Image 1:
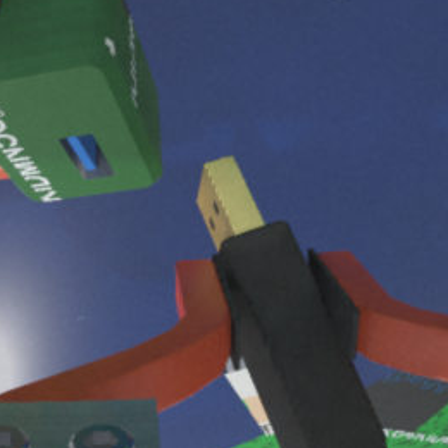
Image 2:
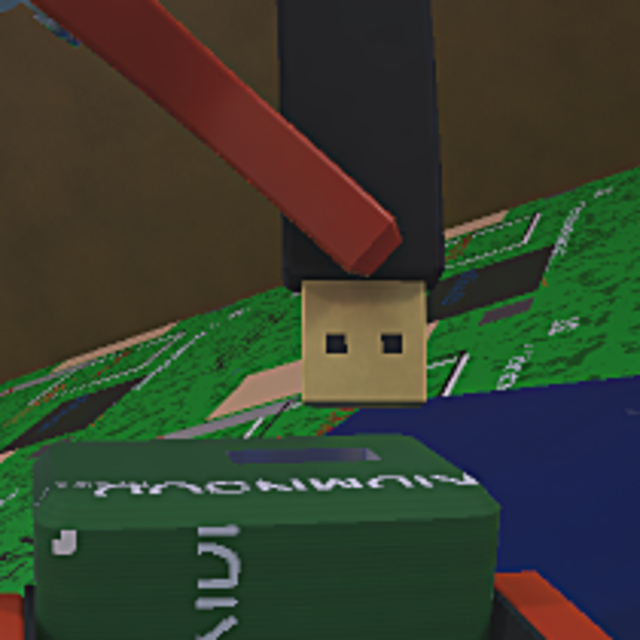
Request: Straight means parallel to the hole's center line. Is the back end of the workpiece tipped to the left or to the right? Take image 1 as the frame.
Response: right
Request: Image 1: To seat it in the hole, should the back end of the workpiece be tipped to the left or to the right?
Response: left
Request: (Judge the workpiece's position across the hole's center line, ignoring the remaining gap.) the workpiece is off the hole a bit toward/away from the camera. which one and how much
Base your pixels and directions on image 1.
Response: away, 7 mm
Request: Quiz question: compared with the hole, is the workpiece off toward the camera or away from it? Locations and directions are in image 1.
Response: Away from it
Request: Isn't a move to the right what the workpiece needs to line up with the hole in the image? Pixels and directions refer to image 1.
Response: No
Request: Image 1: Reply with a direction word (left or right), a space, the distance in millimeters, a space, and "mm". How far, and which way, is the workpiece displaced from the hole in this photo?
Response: right 18 mm
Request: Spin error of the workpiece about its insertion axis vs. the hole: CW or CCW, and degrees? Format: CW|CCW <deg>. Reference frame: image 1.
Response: CW 13
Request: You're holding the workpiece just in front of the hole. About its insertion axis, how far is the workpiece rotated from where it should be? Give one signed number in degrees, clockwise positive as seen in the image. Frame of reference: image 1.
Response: +13°
